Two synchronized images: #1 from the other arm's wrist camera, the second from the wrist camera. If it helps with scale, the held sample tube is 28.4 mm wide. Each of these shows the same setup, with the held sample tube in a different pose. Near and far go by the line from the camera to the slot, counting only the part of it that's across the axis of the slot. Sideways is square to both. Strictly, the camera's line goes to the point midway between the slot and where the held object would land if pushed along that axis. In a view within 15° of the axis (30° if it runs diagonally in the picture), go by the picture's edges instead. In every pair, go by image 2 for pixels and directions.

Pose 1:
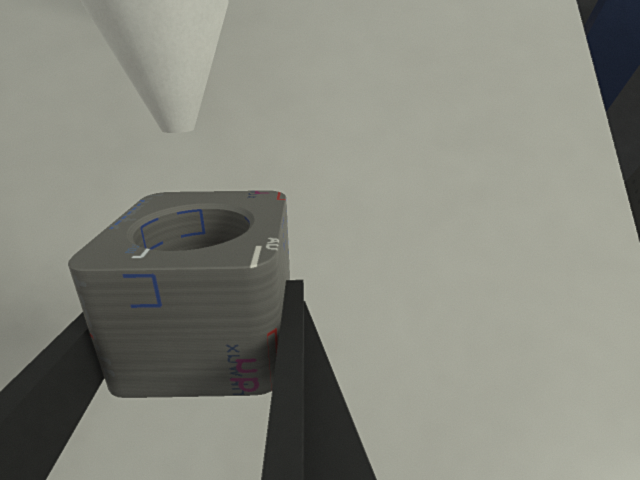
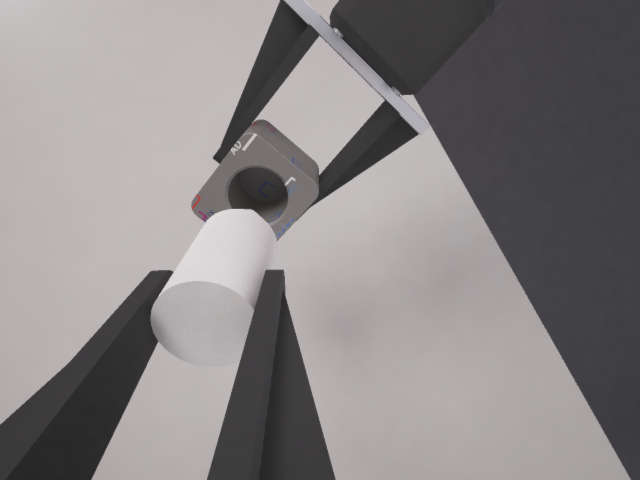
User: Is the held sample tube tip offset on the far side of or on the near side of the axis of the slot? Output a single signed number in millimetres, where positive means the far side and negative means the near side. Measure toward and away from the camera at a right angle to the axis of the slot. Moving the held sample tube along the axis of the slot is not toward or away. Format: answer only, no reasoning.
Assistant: 0.0
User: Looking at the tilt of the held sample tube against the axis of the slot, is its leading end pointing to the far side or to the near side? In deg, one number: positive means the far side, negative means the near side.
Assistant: 0
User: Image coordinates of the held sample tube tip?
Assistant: (249, 217)

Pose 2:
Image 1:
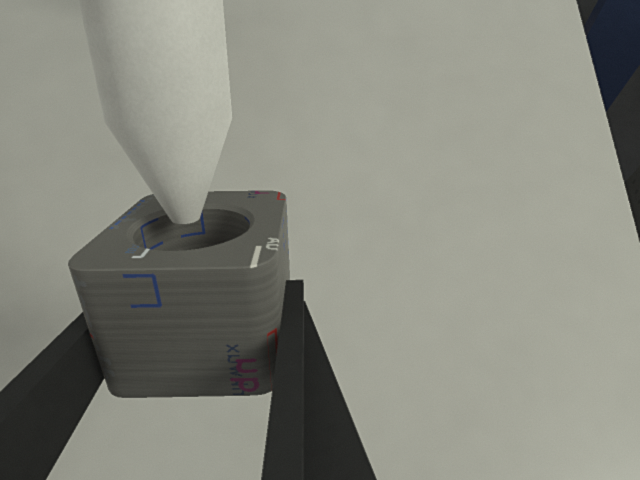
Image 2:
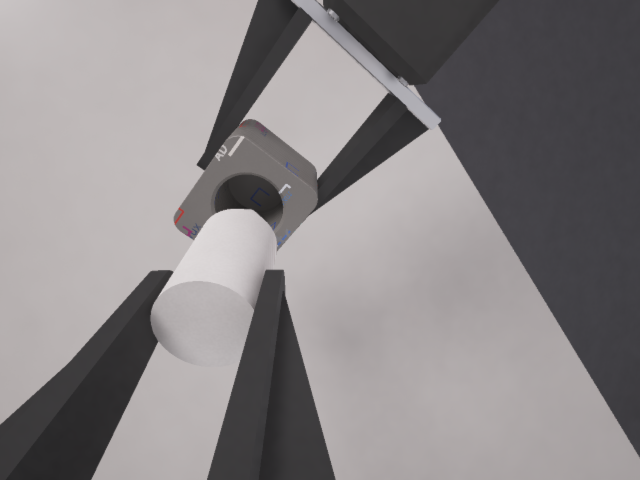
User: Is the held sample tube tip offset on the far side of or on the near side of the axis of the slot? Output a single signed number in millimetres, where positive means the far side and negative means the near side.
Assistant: 3.4
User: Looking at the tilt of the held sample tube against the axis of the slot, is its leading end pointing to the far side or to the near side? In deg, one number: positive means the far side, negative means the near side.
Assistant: 0
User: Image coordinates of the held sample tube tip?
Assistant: (249, 217)

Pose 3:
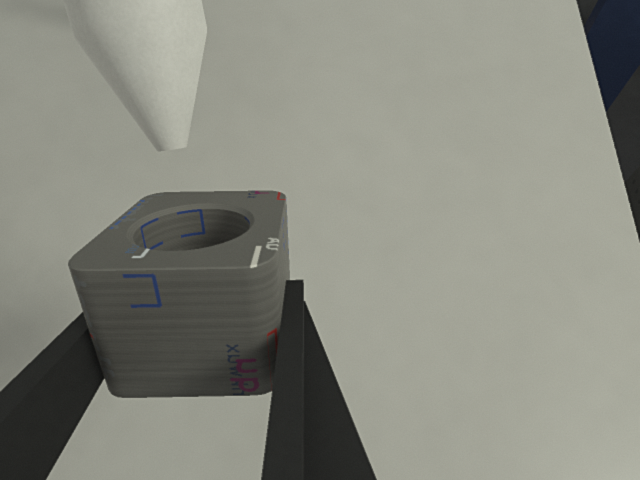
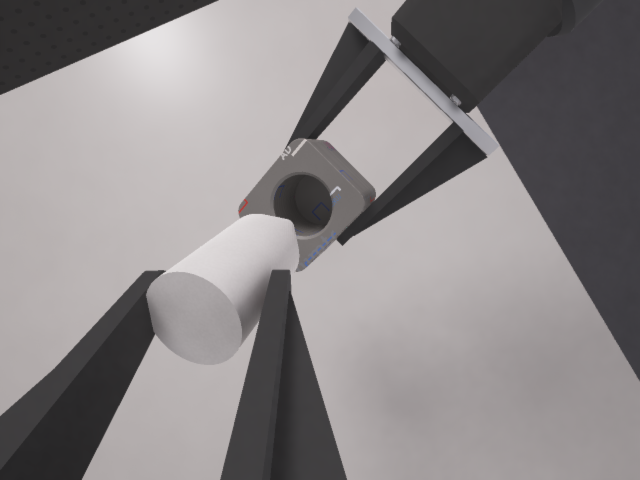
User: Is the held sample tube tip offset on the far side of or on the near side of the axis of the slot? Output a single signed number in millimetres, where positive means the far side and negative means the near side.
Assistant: 3.4
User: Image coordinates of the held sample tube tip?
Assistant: (286, 226)
